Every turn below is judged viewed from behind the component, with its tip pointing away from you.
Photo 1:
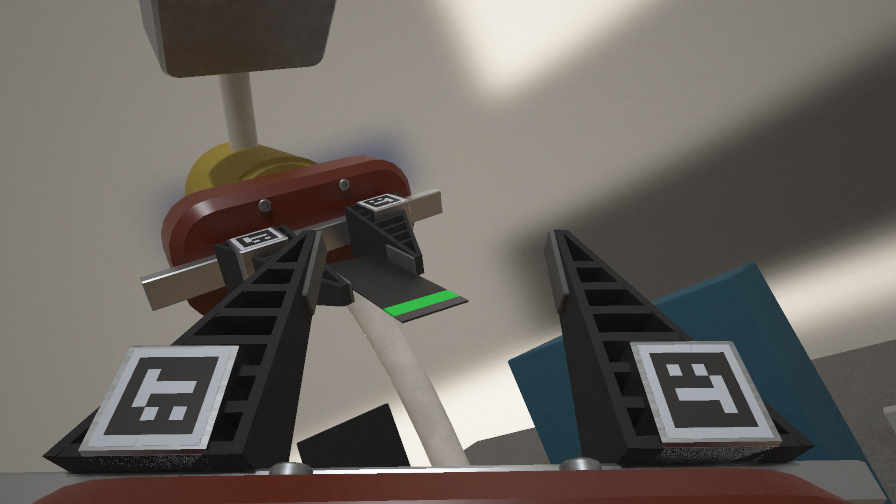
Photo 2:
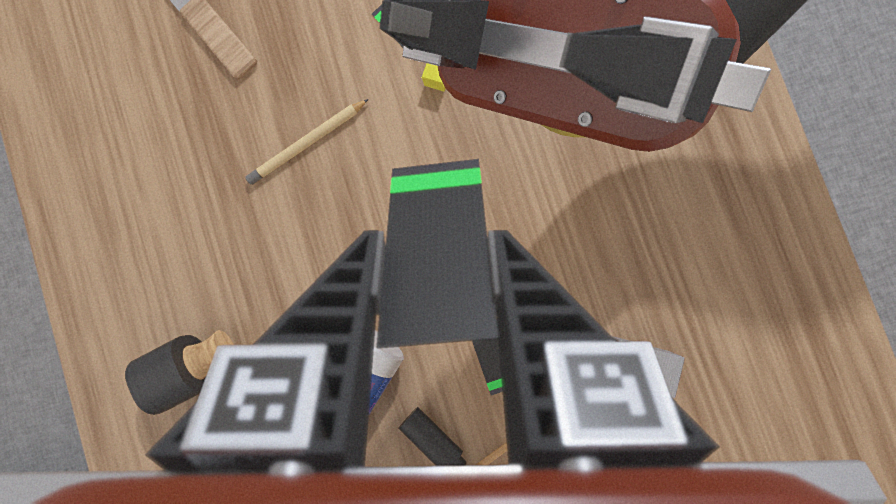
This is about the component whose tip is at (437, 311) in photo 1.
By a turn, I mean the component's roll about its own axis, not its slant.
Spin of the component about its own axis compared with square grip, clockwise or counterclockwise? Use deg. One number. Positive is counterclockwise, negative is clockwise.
8
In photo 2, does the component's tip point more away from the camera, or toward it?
Away
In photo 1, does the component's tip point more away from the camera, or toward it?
Toward
